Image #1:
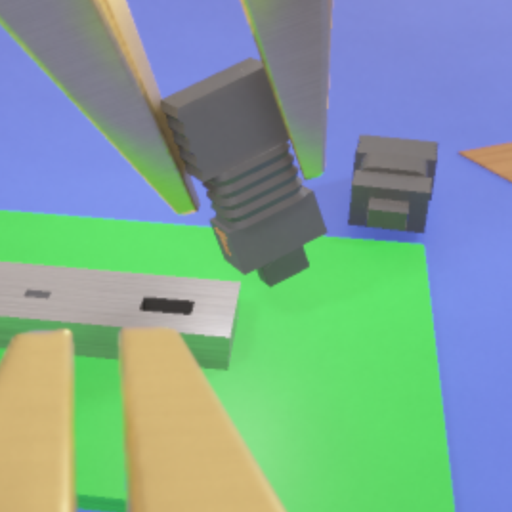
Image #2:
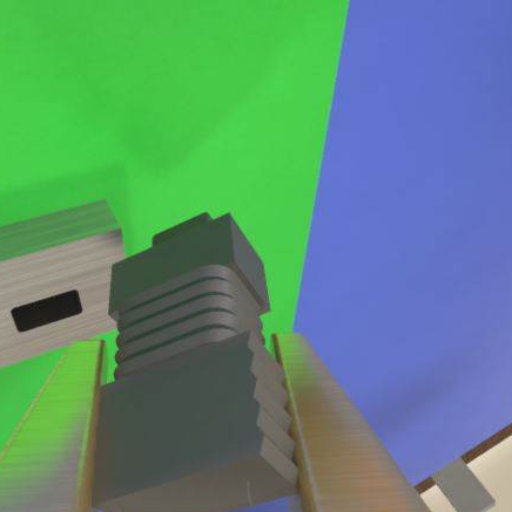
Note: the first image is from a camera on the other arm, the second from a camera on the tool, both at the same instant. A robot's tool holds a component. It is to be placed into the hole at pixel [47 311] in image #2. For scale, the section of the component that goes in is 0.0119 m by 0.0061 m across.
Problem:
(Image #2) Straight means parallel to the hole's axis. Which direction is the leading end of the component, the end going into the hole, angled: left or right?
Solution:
right

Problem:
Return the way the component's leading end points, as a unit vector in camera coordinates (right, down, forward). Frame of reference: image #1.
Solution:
[0.35, 0.84, 0.42]

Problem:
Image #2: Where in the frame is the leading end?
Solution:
(187, 233)

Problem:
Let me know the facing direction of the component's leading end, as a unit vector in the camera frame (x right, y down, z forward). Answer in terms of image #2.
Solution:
[-0.08, -0.76, 0.64]

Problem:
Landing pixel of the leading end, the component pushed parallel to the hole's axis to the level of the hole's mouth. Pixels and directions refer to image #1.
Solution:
(284, 289)

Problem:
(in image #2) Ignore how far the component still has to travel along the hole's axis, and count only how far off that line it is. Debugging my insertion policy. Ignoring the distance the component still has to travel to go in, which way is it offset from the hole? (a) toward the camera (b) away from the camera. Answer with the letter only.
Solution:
a

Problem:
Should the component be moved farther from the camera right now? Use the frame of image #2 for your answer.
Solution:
Yes

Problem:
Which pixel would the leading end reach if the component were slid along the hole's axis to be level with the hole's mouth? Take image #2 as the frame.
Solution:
(178, 219)

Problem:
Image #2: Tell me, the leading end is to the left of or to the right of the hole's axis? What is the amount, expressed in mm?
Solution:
30 mm right

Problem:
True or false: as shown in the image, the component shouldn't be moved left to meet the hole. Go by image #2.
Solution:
False

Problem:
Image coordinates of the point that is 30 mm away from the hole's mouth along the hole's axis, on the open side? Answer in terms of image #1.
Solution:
(168, 192)

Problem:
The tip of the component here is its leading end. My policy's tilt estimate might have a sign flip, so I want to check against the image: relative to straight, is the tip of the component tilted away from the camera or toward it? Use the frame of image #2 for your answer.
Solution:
The tip is tilted away from the camera.

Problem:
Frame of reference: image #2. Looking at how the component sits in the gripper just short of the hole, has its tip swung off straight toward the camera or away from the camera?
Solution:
Its tip has swung 5° away from the camera.

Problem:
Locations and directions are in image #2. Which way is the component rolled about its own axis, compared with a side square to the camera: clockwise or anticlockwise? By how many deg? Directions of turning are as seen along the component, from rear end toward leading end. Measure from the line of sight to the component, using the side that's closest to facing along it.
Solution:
29° anticlockwise

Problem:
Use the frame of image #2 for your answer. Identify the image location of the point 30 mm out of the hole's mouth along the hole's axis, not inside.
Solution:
(96, 435)

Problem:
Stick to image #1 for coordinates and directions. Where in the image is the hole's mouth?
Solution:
(167, 305)

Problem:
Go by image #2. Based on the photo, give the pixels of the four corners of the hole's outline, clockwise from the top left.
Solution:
(9, 309), (77, 288), (83, 312), (18, 333)

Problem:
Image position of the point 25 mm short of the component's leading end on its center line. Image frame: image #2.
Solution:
(191, 338)

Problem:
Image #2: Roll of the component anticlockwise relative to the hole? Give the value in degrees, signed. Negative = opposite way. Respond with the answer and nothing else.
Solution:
29

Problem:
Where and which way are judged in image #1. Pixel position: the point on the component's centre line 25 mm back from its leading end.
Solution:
(252, 185)

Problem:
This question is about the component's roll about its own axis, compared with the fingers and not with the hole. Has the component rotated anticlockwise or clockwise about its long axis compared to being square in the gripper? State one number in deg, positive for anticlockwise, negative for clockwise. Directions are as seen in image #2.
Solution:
29

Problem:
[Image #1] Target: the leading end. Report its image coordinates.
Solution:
(285, 274)
